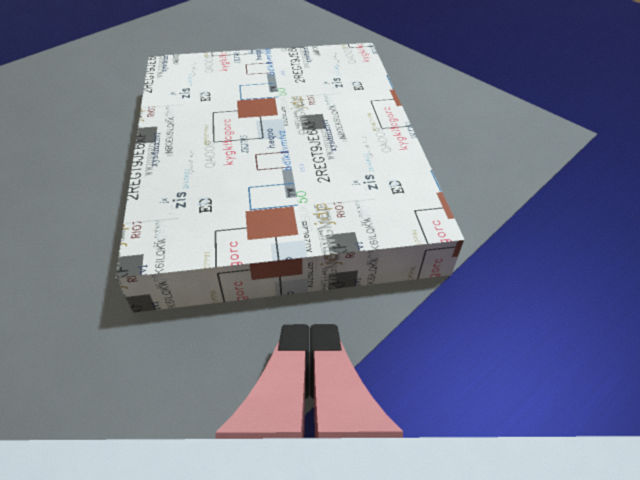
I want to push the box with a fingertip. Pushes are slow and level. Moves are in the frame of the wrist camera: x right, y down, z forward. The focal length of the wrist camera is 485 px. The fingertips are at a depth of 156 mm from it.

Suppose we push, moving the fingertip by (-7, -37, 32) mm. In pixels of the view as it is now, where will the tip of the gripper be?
(292, 234)

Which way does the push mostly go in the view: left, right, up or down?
up

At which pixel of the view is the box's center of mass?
(277, 149)

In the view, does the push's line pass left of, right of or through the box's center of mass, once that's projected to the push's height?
Through it

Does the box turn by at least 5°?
No.

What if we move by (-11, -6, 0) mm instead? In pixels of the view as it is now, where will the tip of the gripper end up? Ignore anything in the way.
(276, 329)
